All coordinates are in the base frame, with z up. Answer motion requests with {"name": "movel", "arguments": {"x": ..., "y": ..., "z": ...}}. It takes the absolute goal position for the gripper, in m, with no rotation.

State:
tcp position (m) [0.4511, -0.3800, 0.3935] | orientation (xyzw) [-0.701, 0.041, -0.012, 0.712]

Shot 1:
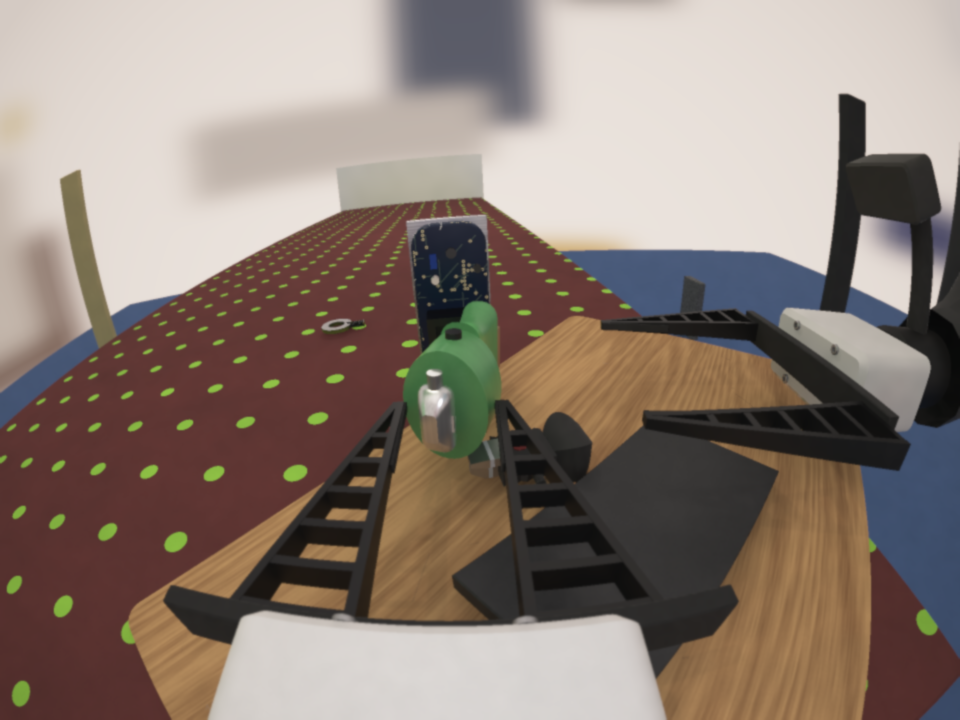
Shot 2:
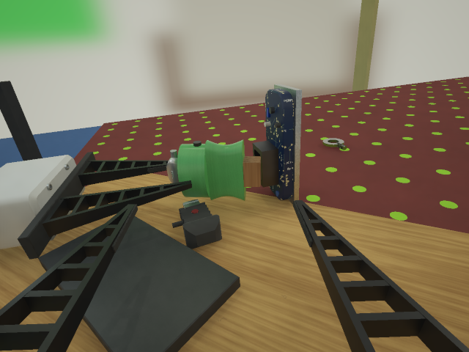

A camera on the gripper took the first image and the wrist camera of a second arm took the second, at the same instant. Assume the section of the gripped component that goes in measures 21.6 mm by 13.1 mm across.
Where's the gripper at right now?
[0.4511, -0.3800, 0.3935]
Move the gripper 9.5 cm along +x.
{"name": "movel", "arguments": {"x": 0.5461, "y": -0.3800, "z": 0.3935}}
